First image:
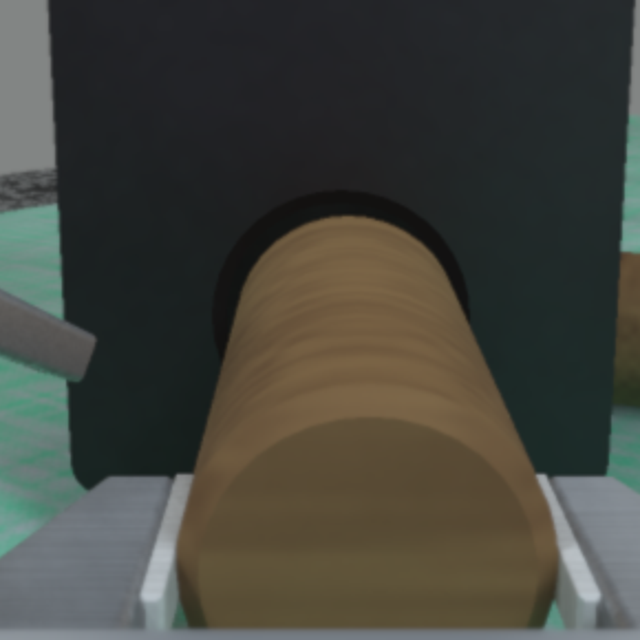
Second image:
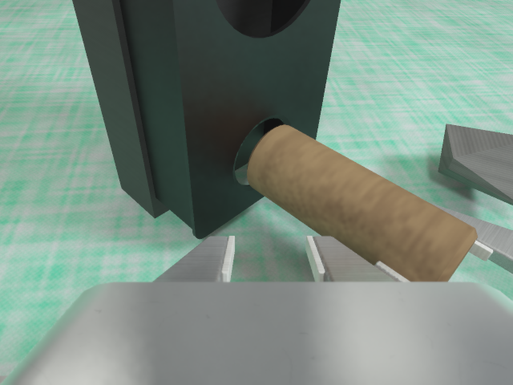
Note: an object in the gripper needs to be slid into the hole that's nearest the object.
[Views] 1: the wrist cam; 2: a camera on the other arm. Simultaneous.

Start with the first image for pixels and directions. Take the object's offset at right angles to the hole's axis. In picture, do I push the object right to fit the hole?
No
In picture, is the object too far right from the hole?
Yes
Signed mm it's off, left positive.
-0.9 mm
